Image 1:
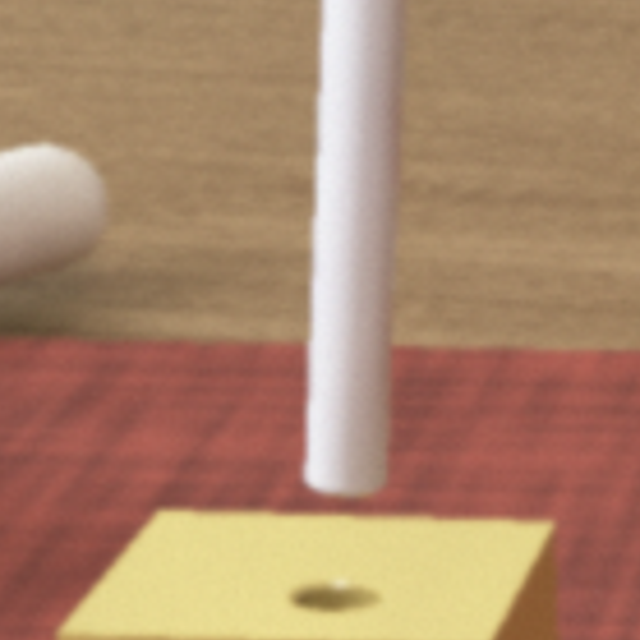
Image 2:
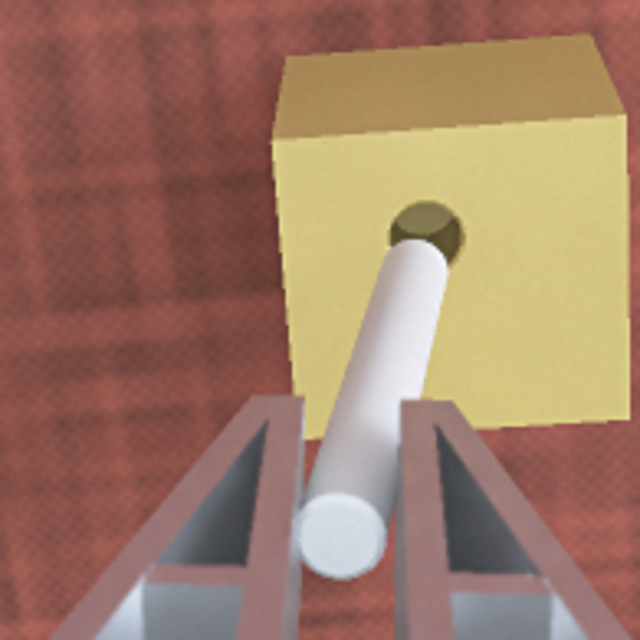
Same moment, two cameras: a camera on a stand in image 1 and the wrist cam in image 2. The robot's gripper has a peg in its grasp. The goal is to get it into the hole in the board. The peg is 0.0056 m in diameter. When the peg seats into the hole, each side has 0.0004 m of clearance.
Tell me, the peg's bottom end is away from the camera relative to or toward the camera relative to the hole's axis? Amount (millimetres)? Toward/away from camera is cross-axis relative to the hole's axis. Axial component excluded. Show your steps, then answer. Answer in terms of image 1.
Image 1: tip at [346, 486], hole at [338, 595]
Image 2: tip at [414, 270], hole at [425, 239]
Let g be the gap along the axis, d the offset away from image 1's camera, and s the offset to the right in image 1
s ≈ 1.0 mm
In image 1 it looks 7.9 mm out along the axis: 0.95 g + 0.32 d = 7.9
In image 2 it looks 2.5 mm out along the axis: 0.31 g + 0.93 d + 0.2 s = 2.5
Solving: g = 8.4 mm, d = -0.3 mm
Final answer: 0.3 mm toward

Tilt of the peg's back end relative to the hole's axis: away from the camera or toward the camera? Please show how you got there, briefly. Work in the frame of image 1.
If it were straight, the peg would be seen about 73° from end-on
It's seen about 69° from end-on
Its back end leans 73 - 69 = 4° toward the camera, so its tip points away from the camera
Final answer: Toward
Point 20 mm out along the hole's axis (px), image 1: [323, 329]
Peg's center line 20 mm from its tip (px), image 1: [357, 219]
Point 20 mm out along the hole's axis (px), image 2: [430, 317]
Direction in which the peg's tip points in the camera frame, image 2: [0.14, -0.40, 0.91]
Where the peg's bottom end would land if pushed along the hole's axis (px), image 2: [413, 238]
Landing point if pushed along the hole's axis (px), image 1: [352, 596]
